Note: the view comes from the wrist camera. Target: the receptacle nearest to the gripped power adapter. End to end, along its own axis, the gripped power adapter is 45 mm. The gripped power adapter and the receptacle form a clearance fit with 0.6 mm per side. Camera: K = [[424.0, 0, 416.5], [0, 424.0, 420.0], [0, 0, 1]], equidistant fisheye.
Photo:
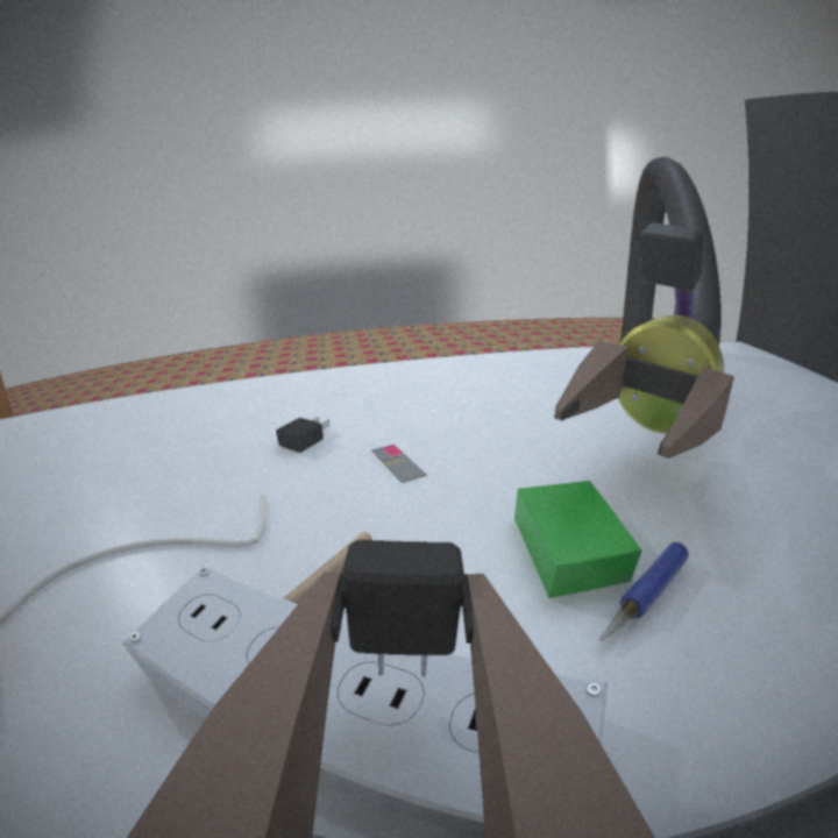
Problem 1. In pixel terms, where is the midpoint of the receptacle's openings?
x=380, y=692
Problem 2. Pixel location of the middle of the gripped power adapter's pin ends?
x=402, y=669
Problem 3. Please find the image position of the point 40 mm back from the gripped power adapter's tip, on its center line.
x=403, y=572
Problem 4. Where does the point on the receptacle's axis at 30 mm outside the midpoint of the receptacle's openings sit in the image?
x=370, y=642
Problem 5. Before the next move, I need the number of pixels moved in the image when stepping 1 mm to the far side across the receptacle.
2.5
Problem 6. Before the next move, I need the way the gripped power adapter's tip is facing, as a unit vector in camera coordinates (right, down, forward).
[-0.03, 0.94, 0.33]
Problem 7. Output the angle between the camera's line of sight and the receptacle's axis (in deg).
29°
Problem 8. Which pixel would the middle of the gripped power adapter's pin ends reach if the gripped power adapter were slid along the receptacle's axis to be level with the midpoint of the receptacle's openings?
x=404, y=690
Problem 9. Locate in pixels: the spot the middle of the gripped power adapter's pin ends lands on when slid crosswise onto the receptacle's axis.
x=376, y=670
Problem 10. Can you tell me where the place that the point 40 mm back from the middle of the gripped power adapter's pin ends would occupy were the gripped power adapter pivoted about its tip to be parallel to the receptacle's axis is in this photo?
x=393, y=582
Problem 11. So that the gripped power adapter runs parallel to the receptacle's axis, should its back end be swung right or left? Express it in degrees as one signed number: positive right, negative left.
-4
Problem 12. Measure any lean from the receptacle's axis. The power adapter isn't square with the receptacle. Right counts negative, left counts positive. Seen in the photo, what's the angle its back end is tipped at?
-4°
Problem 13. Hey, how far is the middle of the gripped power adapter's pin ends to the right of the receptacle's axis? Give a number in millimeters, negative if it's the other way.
8
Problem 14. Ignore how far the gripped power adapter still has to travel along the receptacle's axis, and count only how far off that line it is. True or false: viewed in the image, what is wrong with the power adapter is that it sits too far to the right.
True
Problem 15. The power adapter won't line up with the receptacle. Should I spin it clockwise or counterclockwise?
Spin it 21° clockwise.
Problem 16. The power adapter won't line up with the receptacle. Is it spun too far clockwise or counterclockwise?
It's spun 21° too far counterclockwise.
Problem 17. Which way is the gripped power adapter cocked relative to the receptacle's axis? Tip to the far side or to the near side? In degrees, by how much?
Near side, 5°
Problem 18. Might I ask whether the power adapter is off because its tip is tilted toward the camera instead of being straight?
Yes
